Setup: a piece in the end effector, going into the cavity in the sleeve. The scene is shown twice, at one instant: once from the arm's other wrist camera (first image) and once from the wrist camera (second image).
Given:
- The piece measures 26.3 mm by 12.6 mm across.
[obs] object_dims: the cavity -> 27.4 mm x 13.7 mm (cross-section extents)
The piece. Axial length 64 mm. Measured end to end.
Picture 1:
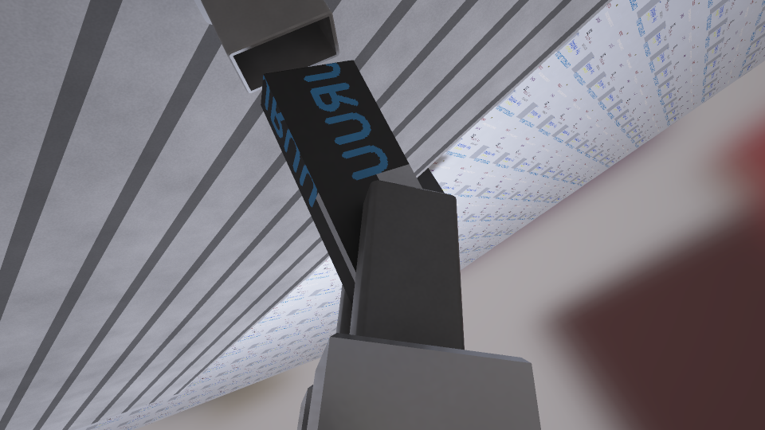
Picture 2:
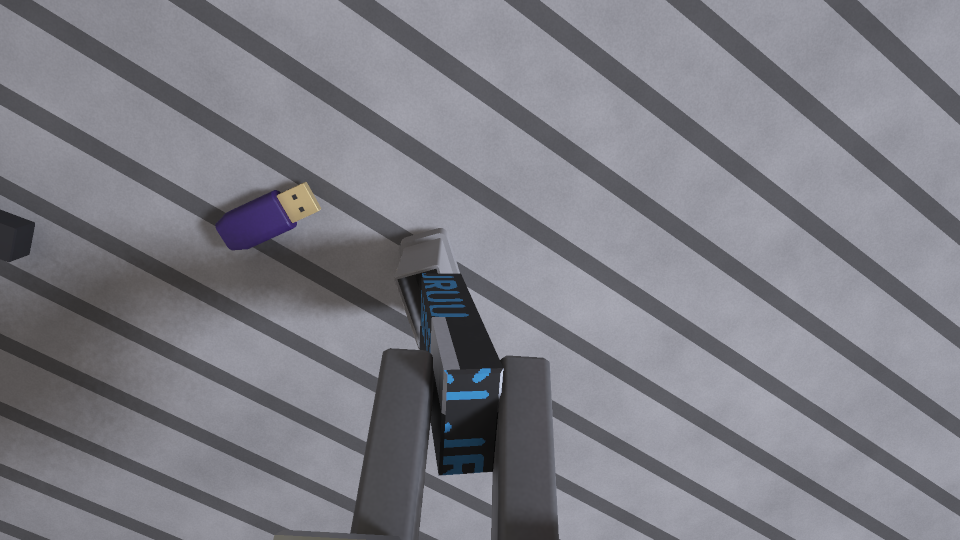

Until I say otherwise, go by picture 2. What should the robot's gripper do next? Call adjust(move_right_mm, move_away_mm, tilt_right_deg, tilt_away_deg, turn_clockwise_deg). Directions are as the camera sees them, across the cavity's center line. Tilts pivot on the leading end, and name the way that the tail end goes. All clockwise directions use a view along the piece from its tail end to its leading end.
adjust(-3.6, 3.1, -8, 1, -19)
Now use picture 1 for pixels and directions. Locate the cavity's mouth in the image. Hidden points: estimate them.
[288, 55]
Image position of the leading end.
[306, 80]
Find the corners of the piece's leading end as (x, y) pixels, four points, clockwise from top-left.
[264, 73], [349, 60], [340, 86], [262, 100]
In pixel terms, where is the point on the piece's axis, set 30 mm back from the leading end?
[350, 169]
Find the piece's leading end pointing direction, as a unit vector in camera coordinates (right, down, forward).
[-0.44, -0.87, 0.23]
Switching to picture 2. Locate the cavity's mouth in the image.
[428, 309]
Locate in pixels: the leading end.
[439, 310]
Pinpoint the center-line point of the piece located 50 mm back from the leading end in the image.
[461, 391]
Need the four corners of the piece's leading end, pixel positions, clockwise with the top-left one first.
[423, 274], [458, 274], [454, 343], [421, 344]
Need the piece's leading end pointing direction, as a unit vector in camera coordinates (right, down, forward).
[-0.18, -0.31, 0.93]
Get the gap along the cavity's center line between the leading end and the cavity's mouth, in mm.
6.5 mm
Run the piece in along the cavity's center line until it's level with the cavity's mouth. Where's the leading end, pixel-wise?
[440, 302]
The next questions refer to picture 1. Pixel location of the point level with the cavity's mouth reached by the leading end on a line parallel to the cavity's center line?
[297, 64]
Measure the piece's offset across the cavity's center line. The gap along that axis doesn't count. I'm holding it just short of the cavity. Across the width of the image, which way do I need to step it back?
To the left.
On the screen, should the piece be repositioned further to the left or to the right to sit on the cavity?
It should be repositioned further to the left.
